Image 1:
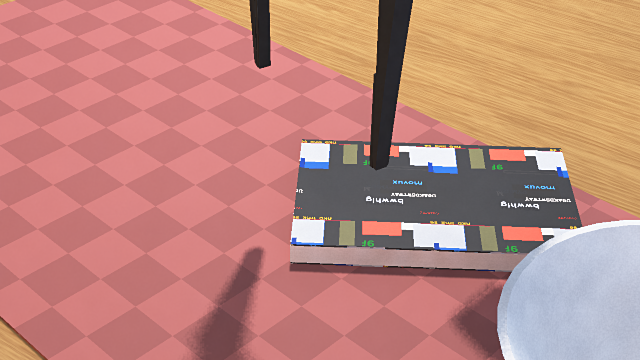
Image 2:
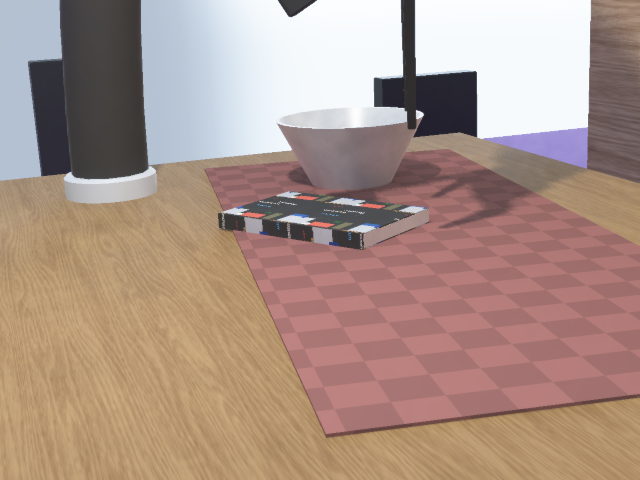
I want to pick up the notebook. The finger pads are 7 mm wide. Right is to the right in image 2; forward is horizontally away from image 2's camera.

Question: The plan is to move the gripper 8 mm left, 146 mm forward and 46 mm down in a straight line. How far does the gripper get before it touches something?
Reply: About 73 mm
